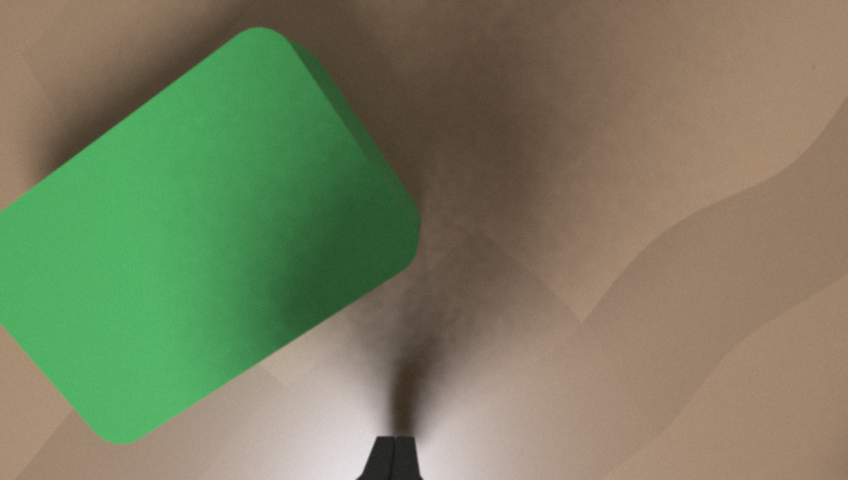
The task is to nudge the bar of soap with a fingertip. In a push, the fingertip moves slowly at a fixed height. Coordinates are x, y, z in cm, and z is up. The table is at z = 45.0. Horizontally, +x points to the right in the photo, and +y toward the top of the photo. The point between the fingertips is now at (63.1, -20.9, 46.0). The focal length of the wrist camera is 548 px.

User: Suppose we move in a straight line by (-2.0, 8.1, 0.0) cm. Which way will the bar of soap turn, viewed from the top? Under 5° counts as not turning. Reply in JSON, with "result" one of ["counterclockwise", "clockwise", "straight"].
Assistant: {"result": "counterclockwise"}

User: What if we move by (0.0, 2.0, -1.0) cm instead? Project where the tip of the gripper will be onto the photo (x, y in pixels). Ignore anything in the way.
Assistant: (397, 382)
